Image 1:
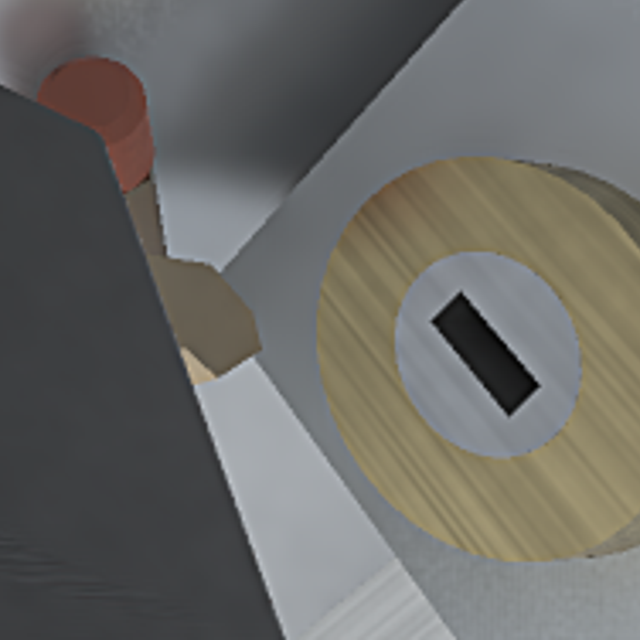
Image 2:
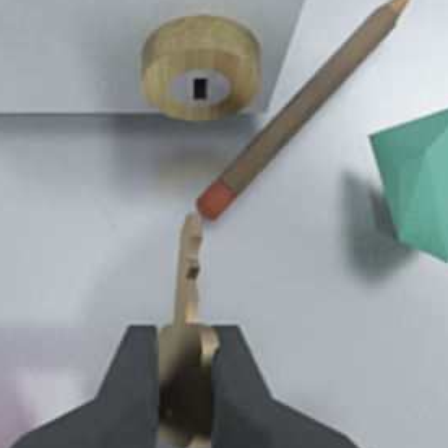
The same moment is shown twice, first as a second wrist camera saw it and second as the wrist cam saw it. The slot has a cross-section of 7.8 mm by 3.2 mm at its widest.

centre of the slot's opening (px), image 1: (484, 352)
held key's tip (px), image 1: (239, 336)
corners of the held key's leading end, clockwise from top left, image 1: (216, 323), (252, 312), (262, 349), (225, 360)
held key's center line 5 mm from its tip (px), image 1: (187, 329)
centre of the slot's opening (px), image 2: (200, 89)
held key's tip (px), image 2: (193, 215)
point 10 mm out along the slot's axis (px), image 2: (200, 134)
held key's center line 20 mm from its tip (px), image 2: (186, 308)
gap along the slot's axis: 27.8 mm
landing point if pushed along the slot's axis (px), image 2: (193, 87)
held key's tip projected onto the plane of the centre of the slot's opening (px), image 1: (504, 343)

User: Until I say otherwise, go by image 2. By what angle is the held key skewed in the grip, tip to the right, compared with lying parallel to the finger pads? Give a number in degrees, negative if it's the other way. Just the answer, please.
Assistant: 5

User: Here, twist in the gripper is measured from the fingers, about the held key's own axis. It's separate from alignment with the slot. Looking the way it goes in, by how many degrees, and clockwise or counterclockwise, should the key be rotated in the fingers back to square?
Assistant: It should be rotated 25° counterclockwise back to square.

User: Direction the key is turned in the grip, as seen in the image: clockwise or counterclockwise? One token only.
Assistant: clockwise

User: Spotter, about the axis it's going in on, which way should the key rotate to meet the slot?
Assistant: Counterclockwise

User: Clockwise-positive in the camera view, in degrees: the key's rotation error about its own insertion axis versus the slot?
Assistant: 25°

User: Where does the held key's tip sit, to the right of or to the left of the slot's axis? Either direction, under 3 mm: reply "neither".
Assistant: neither

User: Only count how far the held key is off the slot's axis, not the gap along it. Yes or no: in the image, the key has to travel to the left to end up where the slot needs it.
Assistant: No

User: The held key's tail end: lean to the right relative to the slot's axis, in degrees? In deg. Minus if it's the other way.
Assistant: -5

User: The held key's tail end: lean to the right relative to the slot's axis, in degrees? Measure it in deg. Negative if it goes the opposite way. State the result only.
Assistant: -5
